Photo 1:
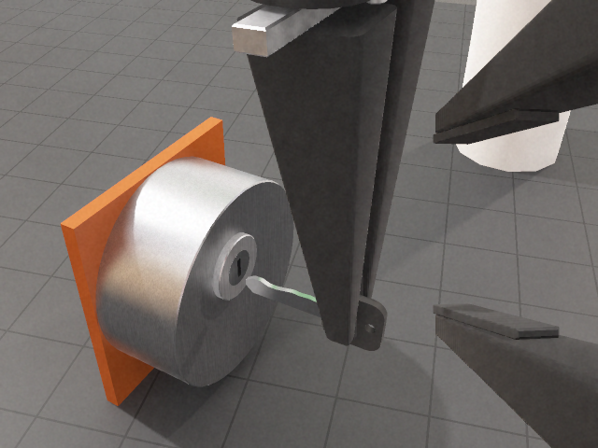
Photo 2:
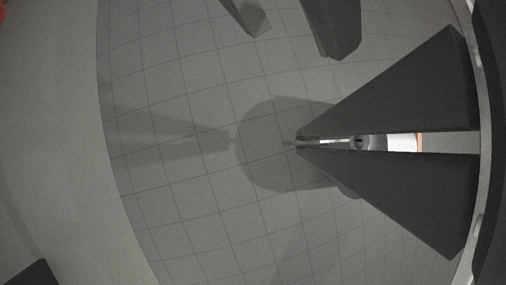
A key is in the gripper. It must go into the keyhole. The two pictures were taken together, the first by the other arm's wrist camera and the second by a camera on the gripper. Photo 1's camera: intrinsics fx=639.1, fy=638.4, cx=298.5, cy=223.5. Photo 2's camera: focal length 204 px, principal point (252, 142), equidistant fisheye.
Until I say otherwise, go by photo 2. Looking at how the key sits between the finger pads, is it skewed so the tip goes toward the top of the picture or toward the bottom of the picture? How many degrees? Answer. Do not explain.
Up, 3°
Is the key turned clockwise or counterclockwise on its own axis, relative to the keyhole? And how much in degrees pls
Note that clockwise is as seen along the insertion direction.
0°
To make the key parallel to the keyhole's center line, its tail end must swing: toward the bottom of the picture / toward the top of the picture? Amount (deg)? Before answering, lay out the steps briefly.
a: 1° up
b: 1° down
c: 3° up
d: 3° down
Tip at (351, 140)
50 mm back along its center line: (291, 143)
If it were straight, that would be at (291, 139)
The difference has a component of 3.4 px toward the bottom of the picture
At about 1.48 px/mm, that's 3.4 / 1.48 = 2.3 mm
Its tail end leans asin(2.3 / 50) = 3° that way, so its tip points toward the top of the picture
Answer: c
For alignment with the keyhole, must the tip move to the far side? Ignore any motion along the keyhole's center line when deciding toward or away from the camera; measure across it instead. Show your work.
Photo 2: tip at (351, 140), keyhole at (359, 140)
Photo 1: tip at (247, 280), keyhole at (239, 267)
Let g be the gap along the axis, d the offset away from photo 2's camera, and s the offset downward in photo 2
s ≈ -0.3 mm
In photo 2 it looks 5.7 mm out along the axis: 0.78 g + 0.62 d = 5.7
In photo 1 it looks 3.4 mm across the axis (down is positive): 0.69 d - 0.72 s = 3.4
Solving: g = 3.6 mm, d = 4.6 mm
Answer: No
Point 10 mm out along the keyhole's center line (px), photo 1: (262, 276)
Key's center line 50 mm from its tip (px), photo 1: (371, 326)
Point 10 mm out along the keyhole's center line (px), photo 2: (348, 140)
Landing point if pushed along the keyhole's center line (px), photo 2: (355, 140)
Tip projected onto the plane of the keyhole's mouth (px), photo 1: (239, 277)
